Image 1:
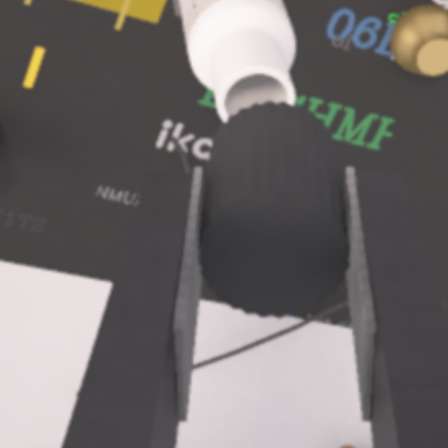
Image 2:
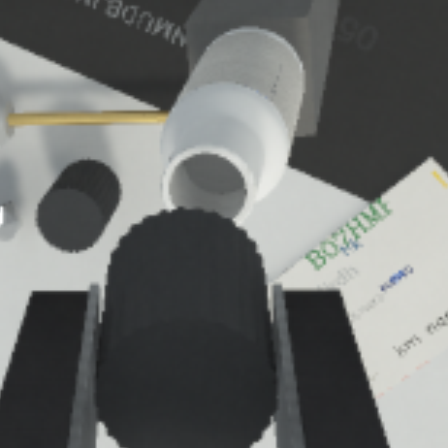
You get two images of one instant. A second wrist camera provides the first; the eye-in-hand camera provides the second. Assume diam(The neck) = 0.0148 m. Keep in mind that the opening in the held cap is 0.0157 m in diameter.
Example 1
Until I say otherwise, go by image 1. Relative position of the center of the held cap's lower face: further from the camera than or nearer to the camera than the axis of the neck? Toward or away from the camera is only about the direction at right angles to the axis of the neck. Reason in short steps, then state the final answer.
Image 1: leading end at (274, 158), neck at (256, 101)
Image 2: leading end at (186, 277), neck at (207, 190)
Let g be the gap along the axis, d the offset away from image 1's camera, and s the offset to the right in image 1
s ≈ 0.4 mm
In image 1 it looks 9.9 mm out along the axis: 0.55 g + 0.84 d = 9.9
In image 2 it looks 12.1 mm out along the axis: 0.38 g - 0.79 d + 0.49 s = 12.1
Solving: g = 23.6 mm, d = -3.7 mm
Answer: Nearer
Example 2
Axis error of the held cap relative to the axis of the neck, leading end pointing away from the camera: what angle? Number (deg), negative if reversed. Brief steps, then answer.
Leading end at (274, 158)
20 mm back along its center line: (274, 227)
If it were straight, that would be at (295, 237)
The difference has a component of 12.9 px nearer to the camera
At about 5.22 px/mm, that's 12.9 / 5.22 = 2.5 mm
Its rear end leans asin(2.5 / 20) = 7° that way, so its leading end points further from the camera
Answer: 7
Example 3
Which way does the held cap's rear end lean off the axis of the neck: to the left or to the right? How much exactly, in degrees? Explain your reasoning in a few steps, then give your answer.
Leading end at (274, 158)
20 mm back along its center line: (274, 227)
If it were straight, that would be at (295, 237)
The difference has a component of 17.9 px to the left
At about 6.79 px/mm, that's 17.9 / 6.79 = 2.6 mm
Its rear end leans asin(2.6 / 20) = 7° that way, so its leading end points to the right
Answer: Left, 7°
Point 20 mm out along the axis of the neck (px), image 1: (272, 163)
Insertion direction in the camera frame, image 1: [-0.16, -0.49, 0.86]
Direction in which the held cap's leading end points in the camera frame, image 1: [-0.01, -0.41, 0.91]
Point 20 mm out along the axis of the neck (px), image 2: (187, 241)
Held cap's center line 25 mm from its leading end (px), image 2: (186, 385)
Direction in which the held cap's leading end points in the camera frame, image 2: [-0.01, -0.41, 0.91]
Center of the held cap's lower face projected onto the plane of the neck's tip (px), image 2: (209, 212)
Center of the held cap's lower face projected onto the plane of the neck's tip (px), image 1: (254, 84)
